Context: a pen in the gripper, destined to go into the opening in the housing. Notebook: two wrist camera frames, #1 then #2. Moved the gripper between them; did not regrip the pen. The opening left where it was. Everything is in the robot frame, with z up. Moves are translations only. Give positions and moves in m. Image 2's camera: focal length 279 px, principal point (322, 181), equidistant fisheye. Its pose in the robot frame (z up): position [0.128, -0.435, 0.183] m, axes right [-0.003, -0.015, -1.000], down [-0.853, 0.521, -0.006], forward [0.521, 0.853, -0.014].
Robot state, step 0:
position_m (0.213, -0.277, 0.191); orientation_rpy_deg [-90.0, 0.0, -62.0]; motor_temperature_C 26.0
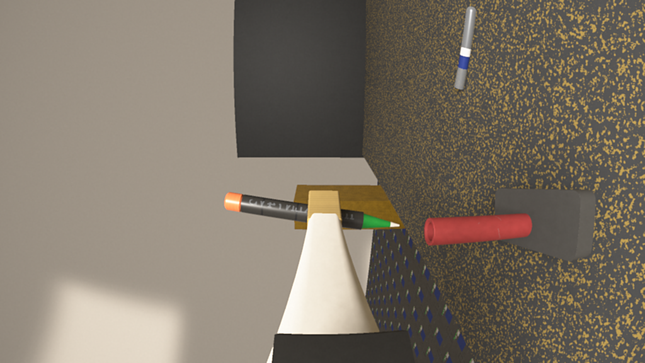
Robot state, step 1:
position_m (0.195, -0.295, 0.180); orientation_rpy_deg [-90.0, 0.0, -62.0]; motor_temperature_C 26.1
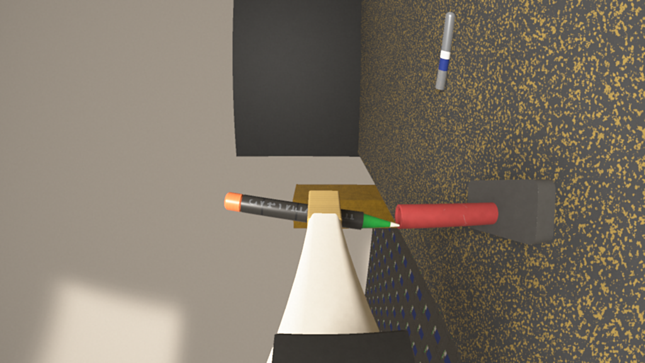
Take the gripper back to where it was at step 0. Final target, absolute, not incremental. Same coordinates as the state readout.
(0.213, -0.277, 0.191)

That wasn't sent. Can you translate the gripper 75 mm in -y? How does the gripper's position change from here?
(0.000, -0.075, 0.000)
